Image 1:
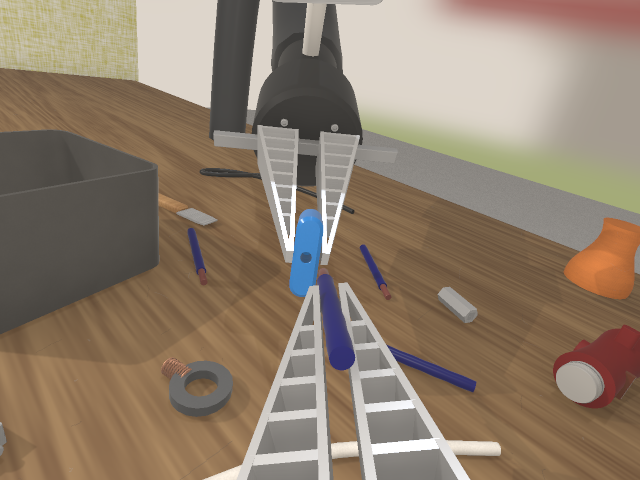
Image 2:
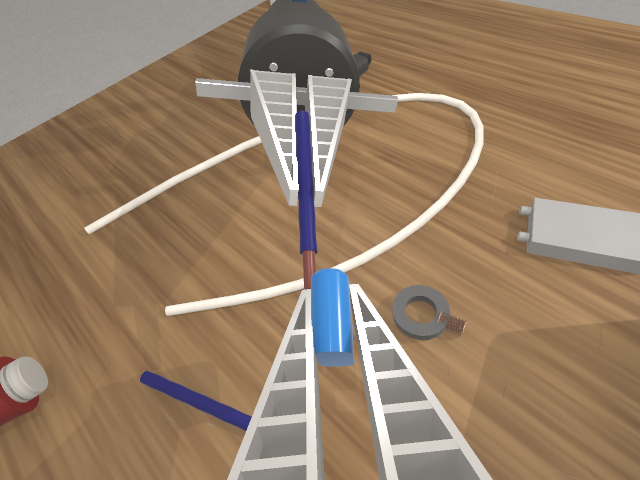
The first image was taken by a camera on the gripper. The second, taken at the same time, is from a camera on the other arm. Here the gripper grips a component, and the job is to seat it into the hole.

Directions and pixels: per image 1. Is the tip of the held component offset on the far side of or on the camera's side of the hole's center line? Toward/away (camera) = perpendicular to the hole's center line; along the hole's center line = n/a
far side

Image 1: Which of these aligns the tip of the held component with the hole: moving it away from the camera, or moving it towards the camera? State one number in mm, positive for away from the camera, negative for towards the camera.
-8

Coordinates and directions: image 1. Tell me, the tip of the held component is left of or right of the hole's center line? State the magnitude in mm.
right, 9 mm

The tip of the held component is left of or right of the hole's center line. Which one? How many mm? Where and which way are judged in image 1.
right, 9 mm

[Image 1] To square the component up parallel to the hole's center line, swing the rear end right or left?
left

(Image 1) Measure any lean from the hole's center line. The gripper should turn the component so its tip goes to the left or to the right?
So the tip goes to the right.

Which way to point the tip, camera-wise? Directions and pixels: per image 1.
Toward the camera.

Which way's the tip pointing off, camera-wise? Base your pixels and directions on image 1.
Away from the camera.
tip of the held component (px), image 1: (323, 272)
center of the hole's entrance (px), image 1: (306, 257)
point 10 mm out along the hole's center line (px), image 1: (305, 263)
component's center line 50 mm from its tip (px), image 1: (331, 308)
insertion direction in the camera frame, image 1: [-0.01, -0.22, 0.98]
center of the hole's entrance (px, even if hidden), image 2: (332, 284)
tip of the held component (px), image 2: (310, 289)
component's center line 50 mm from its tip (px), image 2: (305, 182)
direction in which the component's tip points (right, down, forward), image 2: [0.06, 0.93, -0.37]
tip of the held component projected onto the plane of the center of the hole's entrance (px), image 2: (310, 290)
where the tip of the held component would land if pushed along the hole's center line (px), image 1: (323, 272)
